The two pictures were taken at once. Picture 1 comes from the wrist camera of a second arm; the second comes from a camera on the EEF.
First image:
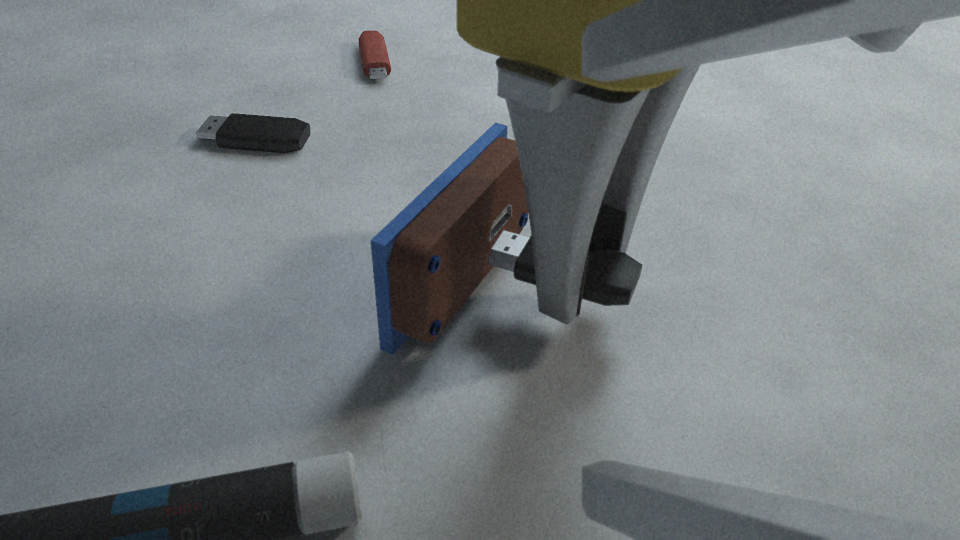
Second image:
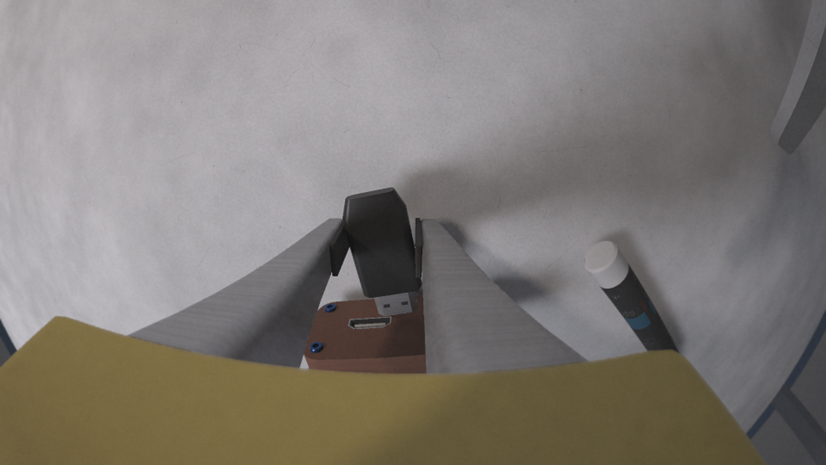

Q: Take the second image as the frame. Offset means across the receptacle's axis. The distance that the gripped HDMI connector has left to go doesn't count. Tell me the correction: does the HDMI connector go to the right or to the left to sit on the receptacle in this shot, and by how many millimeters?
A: To the left, 10.9 millimeters
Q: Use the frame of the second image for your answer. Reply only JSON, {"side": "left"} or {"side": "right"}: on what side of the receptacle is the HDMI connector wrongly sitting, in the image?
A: {"side": "right"}
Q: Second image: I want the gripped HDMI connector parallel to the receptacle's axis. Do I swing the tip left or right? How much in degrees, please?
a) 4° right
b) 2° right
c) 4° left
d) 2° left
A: c
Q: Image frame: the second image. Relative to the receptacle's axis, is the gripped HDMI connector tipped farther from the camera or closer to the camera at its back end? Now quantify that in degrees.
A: 1° farther
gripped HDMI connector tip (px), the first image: (496, 245)
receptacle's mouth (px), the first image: (501, 220)
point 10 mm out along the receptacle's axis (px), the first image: (530, 230)
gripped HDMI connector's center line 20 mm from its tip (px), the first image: (560, 263)
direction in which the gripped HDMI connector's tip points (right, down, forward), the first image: [-0.92, -0.27, 0.28]
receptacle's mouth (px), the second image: (369, 323)
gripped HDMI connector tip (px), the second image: (398, 310)
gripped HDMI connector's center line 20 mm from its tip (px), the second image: (385, 260)
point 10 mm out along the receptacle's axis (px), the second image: (364, 300)
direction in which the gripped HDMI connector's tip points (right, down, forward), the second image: [0.19, 0.91, 0.37]
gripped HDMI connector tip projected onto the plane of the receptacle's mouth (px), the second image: (400, 320)
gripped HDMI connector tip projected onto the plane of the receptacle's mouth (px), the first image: (484, 241)
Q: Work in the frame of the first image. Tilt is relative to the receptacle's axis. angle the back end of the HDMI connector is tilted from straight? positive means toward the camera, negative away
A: -4°
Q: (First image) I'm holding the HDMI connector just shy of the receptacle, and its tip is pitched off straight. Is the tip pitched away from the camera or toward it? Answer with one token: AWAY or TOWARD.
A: TOWARD
